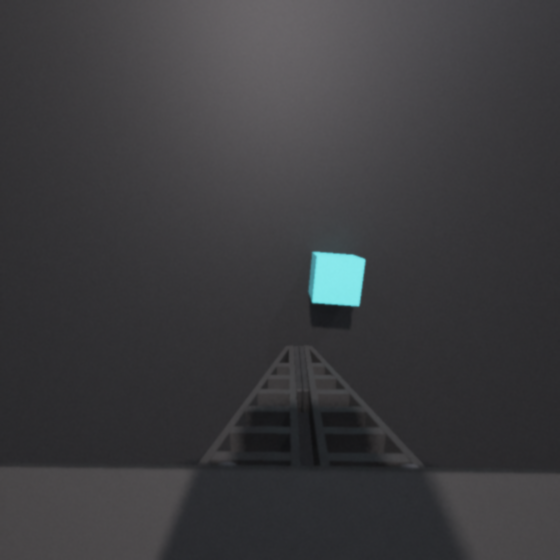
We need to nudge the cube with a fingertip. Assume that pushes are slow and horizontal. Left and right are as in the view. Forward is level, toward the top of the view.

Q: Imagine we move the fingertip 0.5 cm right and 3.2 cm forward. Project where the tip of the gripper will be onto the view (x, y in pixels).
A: (311, 289)

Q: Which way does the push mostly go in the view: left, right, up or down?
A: up

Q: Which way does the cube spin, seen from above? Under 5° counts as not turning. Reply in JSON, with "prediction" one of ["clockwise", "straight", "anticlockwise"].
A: {"prediction": "clockwise"}
